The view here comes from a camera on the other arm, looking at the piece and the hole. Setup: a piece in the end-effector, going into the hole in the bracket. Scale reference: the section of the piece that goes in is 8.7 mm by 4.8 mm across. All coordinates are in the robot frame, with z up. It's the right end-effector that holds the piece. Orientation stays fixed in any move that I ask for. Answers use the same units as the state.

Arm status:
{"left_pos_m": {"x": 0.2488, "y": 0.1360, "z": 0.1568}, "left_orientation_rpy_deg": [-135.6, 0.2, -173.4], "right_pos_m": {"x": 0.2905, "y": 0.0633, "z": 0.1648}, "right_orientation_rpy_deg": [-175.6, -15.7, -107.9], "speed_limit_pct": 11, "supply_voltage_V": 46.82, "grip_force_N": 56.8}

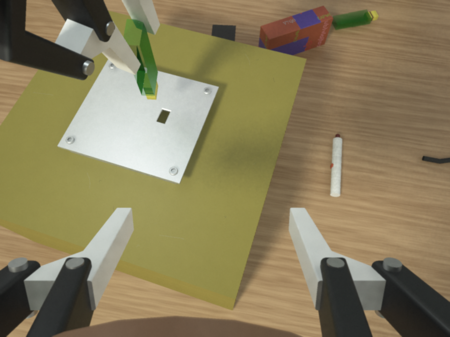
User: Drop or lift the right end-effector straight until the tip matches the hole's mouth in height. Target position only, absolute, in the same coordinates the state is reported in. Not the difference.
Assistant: {"x": 0.2905, "y": 0.0633, "z": 0.1447}
